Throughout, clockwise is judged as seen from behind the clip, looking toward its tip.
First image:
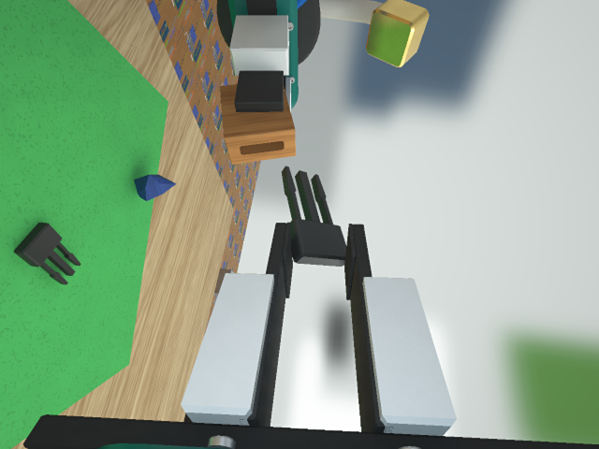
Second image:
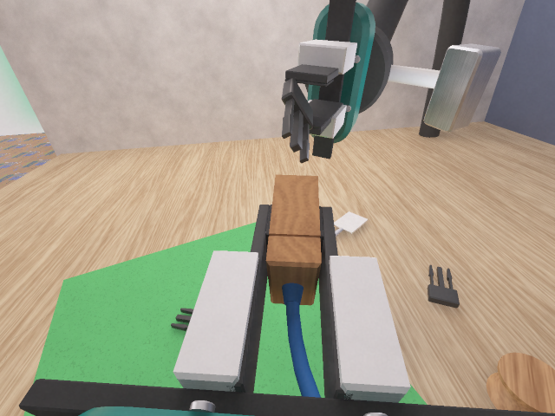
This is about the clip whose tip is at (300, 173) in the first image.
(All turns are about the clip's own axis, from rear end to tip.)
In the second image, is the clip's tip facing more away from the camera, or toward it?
toward
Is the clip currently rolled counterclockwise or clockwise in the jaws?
clockwise
